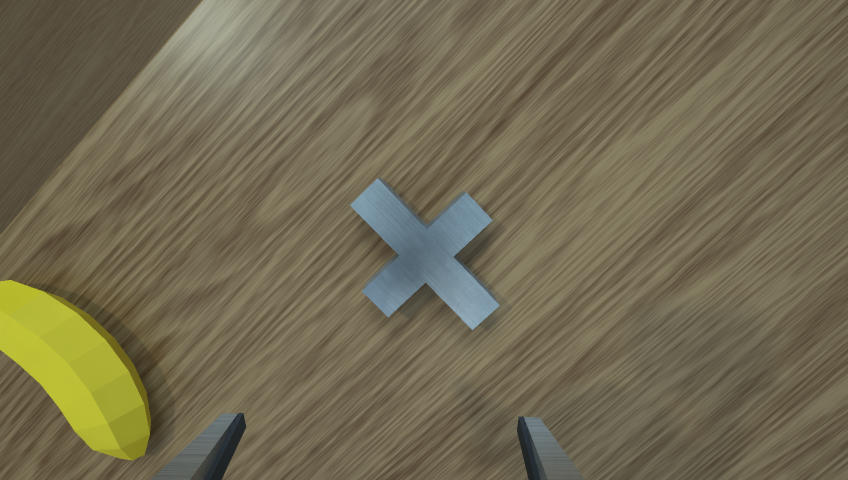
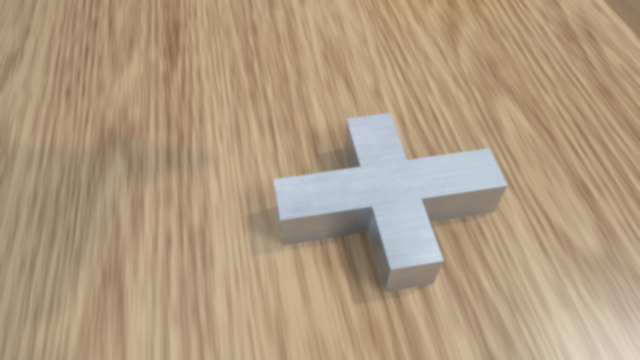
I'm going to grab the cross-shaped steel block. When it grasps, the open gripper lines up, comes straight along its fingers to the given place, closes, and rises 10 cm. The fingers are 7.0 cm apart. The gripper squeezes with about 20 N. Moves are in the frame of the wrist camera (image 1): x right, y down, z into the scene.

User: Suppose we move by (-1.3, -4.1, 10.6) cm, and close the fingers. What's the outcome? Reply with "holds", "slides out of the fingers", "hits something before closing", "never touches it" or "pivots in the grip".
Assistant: hits something before closing

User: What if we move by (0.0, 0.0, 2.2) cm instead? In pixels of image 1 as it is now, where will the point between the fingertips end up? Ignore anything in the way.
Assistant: (388, 391)

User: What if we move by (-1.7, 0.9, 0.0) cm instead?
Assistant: (316, 455)

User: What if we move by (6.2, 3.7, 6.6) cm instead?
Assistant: (548, 442)

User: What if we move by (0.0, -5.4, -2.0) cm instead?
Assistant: (372, 206)

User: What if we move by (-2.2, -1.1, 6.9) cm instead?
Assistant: (345, 325)

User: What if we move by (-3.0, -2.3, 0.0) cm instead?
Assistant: (263, 332)

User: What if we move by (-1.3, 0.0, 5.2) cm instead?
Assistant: (361, 362)
